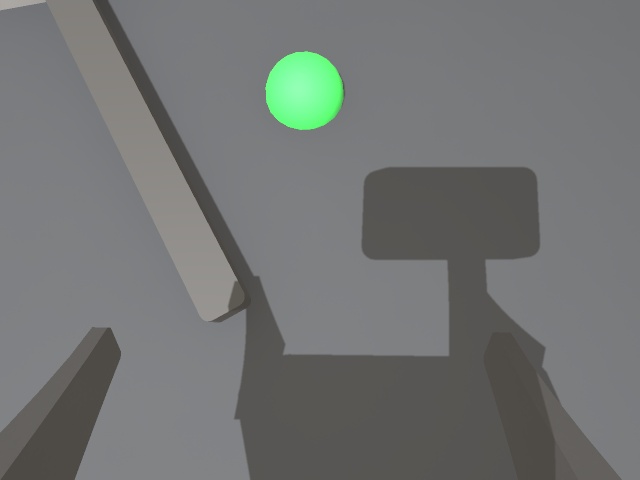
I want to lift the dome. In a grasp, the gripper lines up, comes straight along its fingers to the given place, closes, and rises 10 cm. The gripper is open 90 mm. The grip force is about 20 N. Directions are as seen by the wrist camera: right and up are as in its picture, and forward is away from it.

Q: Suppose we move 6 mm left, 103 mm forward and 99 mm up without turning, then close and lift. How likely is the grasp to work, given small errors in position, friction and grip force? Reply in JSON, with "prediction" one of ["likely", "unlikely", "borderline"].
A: {"prediction": "borderline"}

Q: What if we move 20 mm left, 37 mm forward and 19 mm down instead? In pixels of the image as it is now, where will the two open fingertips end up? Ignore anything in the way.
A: (111, 369) and (383, 372)

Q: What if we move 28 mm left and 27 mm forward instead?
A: (70, 318) and (362, 322)

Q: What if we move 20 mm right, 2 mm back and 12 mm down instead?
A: (196, 391) and (577, 395)

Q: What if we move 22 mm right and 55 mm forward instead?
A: (245, 304) and (486, 307)

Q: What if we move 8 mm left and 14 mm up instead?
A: (84, 283) and (456, 287)

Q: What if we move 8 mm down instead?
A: (115, 374) and (488, 378)

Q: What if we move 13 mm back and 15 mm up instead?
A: (85, 285) and (512, 290)

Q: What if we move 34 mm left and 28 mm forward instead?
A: (52, 319) and (342, 322)
